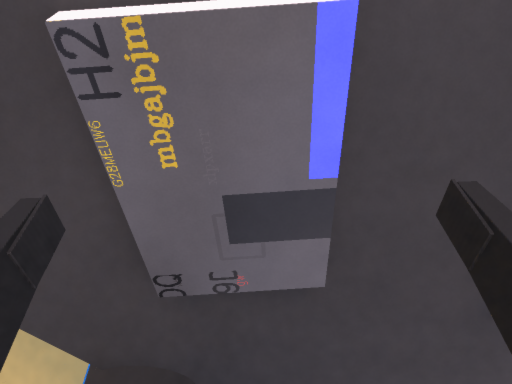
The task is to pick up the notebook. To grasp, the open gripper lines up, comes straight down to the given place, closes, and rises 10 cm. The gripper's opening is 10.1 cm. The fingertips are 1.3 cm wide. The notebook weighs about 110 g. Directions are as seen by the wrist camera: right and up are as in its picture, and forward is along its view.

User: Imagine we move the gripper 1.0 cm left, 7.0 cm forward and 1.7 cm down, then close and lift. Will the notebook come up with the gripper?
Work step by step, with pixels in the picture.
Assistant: Open fingertips: (121, 240) and (342, 231)
Their height above the table: 0.7 cm
Way in: clear.
The fingers overlap it by 0.4 cm from their tips.
Width at the pads: 8.6 cm
Once gripped, the pads press on it head-on.
Weight: about 110 g
Center of mass: (227, 185), 2.8 cm horizontally from the middle of where it's gripped
The pads can hold that.
Answer: Yes
